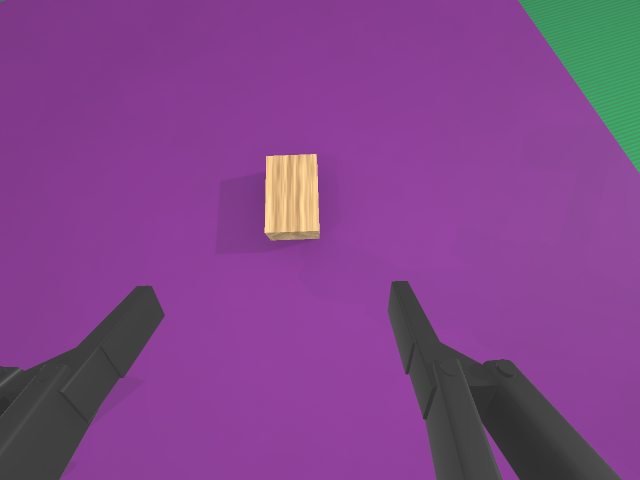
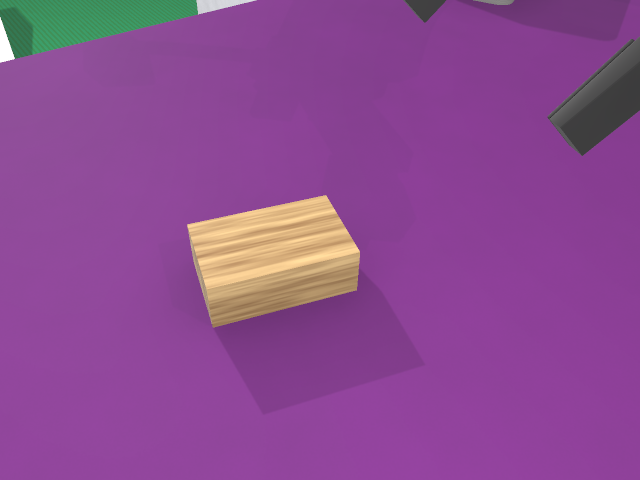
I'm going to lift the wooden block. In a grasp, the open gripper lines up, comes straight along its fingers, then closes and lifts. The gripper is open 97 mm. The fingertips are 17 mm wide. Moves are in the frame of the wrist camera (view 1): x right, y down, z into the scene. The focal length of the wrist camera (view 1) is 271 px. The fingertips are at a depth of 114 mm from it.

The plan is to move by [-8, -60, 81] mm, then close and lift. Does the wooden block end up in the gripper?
Yes.

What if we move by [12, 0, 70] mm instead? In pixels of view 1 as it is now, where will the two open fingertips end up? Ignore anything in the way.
[238, 277] and [381, 275]
